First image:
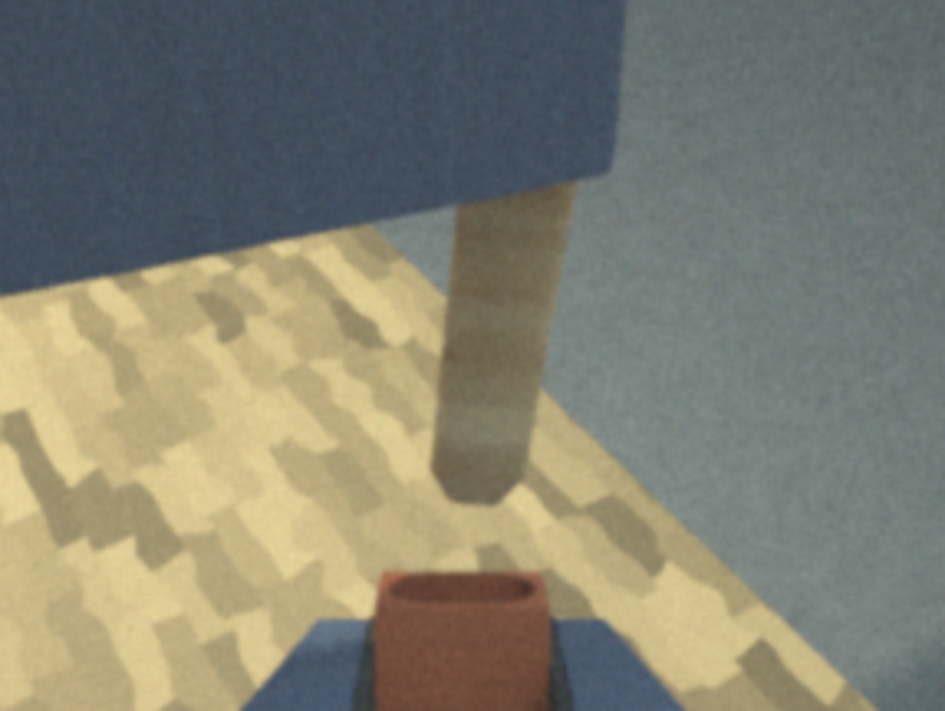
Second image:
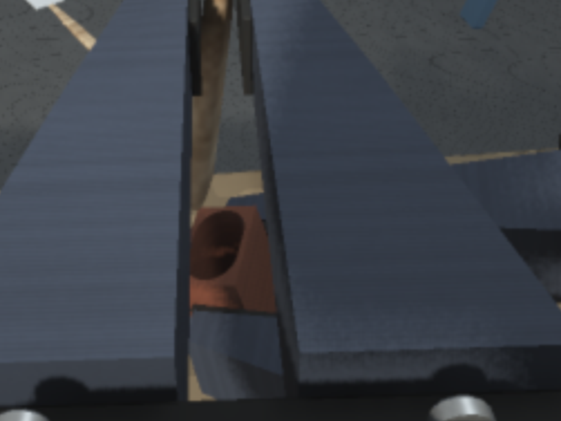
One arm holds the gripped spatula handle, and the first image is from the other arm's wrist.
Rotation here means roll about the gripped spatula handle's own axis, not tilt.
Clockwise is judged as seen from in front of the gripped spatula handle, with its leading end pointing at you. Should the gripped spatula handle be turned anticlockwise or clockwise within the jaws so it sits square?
Clockwise
